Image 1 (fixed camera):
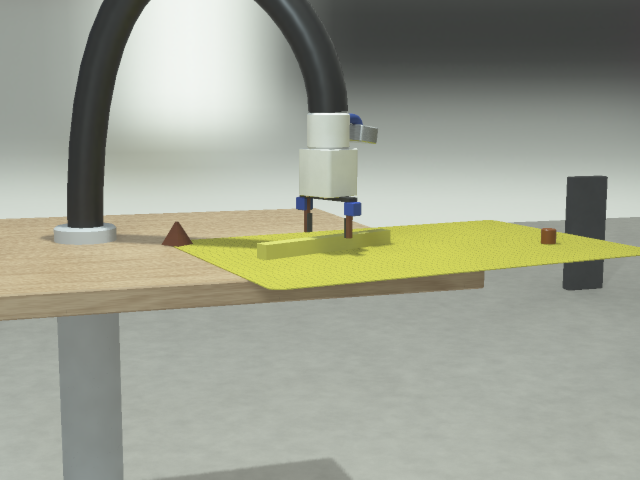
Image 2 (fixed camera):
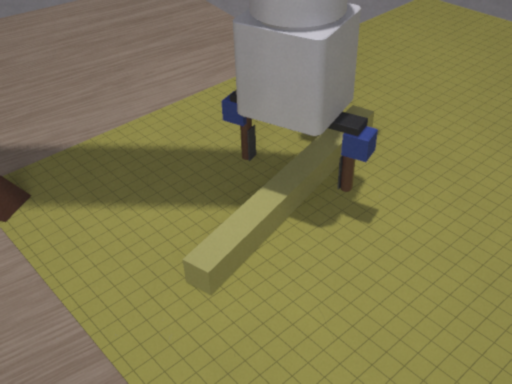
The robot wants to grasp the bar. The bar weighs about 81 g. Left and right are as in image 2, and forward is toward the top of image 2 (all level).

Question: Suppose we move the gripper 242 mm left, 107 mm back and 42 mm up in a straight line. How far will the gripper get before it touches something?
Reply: All the way
